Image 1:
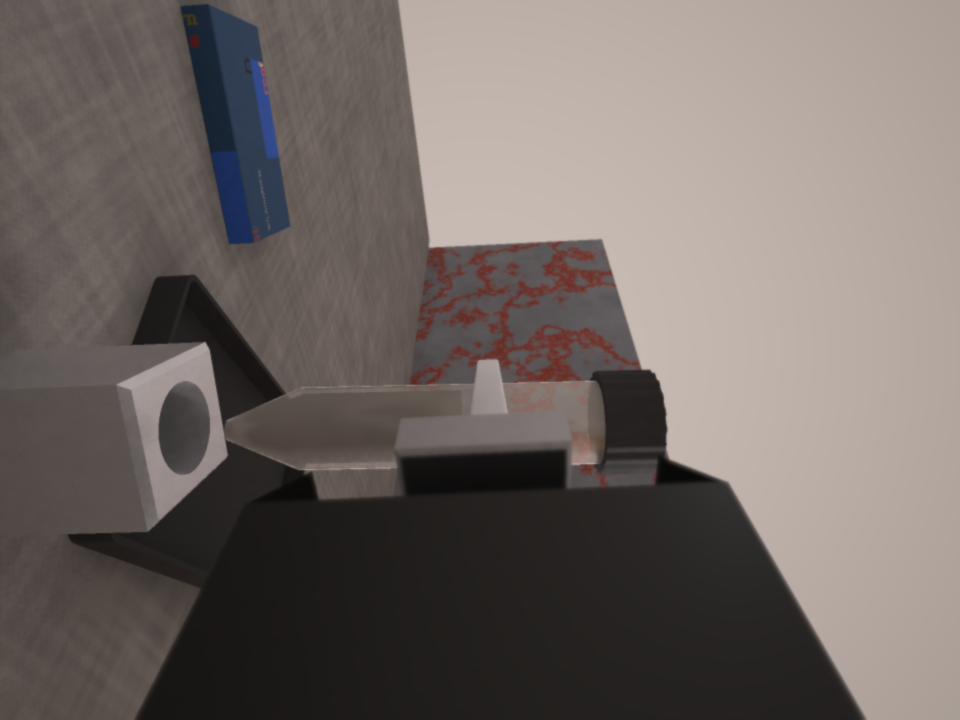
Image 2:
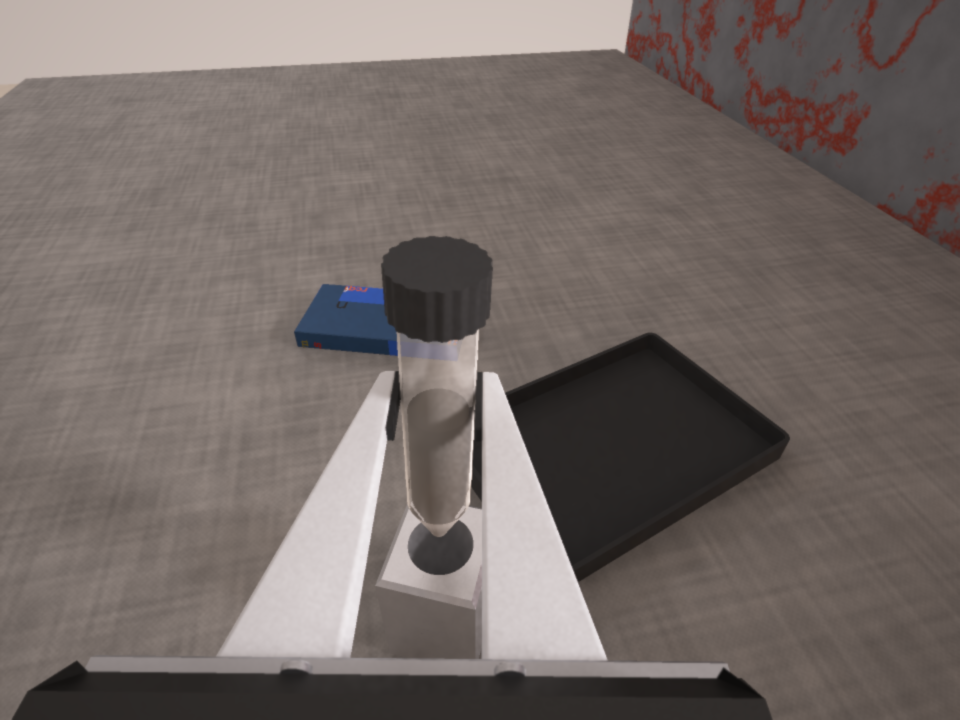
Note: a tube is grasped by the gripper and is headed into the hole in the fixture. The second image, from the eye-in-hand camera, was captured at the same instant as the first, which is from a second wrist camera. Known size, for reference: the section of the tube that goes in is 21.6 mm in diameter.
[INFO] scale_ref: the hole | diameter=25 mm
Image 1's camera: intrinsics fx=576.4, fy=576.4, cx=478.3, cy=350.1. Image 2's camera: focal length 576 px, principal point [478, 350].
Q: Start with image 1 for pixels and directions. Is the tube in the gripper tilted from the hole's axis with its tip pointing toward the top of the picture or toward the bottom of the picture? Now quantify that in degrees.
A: up, 1 deg
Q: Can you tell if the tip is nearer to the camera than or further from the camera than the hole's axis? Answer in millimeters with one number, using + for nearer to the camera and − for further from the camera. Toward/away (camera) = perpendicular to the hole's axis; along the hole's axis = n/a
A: 1.7
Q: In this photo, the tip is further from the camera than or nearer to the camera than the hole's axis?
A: nearer
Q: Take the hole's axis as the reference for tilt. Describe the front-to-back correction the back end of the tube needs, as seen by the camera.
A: Leaning toward the camera
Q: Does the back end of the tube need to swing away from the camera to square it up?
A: No
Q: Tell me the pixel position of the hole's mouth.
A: [186, 427]
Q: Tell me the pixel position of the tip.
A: [228, 430]
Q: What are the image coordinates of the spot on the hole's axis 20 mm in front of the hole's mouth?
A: [259, 424]
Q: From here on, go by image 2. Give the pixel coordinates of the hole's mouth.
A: [440, 544]
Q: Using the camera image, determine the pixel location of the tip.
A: [438, 530]
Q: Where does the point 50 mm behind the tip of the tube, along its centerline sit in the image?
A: [438, 436]
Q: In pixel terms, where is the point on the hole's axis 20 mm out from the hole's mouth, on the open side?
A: [438, 513]
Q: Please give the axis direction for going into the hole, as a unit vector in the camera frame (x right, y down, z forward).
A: [-0.01, 0.76, 0.65]
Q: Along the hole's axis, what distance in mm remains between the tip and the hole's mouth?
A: 12.4 mm
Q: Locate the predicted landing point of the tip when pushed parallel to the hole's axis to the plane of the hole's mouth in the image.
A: [440, 548]
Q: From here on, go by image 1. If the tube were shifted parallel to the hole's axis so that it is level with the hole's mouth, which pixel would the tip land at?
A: [182, 431]
